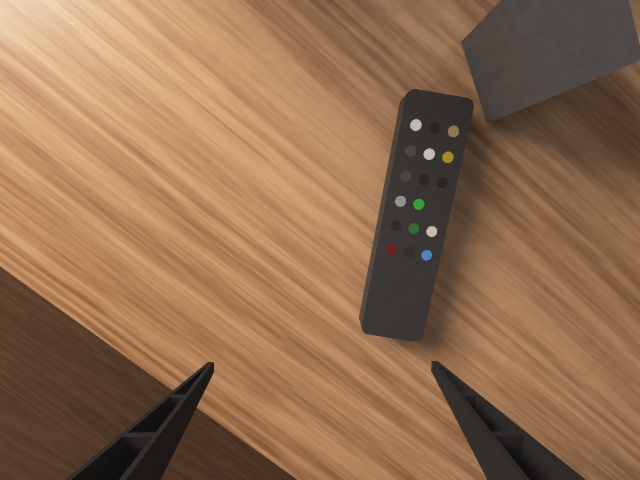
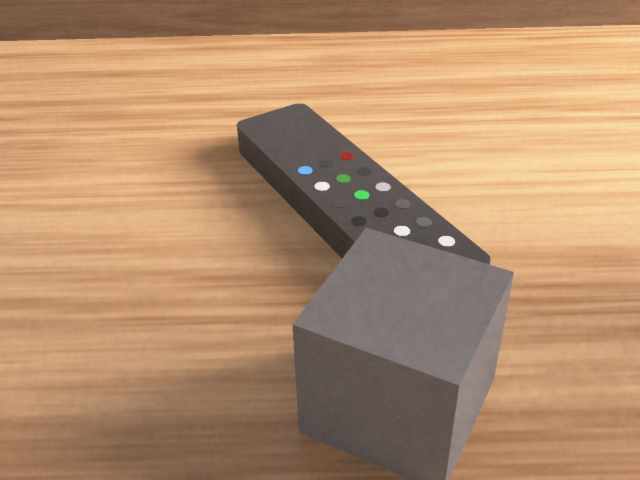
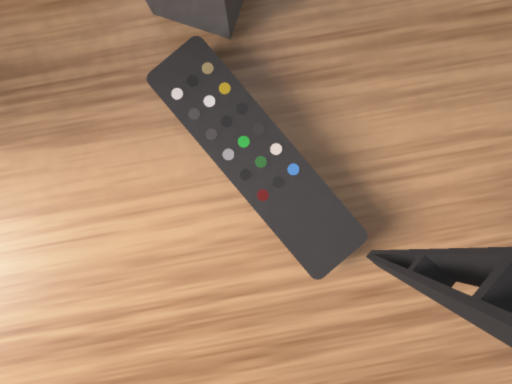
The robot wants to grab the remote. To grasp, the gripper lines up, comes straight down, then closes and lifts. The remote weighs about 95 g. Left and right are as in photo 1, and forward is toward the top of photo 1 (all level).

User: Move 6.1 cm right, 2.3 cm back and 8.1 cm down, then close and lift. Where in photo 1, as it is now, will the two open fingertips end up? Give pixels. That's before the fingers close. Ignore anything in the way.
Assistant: (336, 338) and (478, 337)

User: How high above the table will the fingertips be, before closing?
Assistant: 0.8 cm

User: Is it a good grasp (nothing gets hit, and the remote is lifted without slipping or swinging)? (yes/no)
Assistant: no

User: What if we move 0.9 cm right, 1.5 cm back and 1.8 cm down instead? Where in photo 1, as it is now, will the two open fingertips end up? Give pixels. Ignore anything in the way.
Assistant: (242, 376) and (435, 375)

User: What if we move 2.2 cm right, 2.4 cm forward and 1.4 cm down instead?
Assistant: (264, 308) and (468, 306)
